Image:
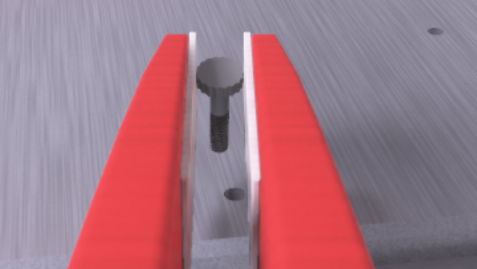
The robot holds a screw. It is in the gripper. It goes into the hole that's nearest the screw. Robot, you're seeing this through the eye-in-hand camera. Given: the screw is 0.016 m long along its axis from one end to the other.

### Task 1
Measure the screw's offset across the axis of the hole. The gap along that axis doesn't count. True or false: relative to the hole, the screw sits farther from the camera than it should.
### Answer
True
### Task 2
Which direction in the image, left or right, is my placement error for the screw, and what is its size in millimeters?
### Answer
Left, 2.6 mm
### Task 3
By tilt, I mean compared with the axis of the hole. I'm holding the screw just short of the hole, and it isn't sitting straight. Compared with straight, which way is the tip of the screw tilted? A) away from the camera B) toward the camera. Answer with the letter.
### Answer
A
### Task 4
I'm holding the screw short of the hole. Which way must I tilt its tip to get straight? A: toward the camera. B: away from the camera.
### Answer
A
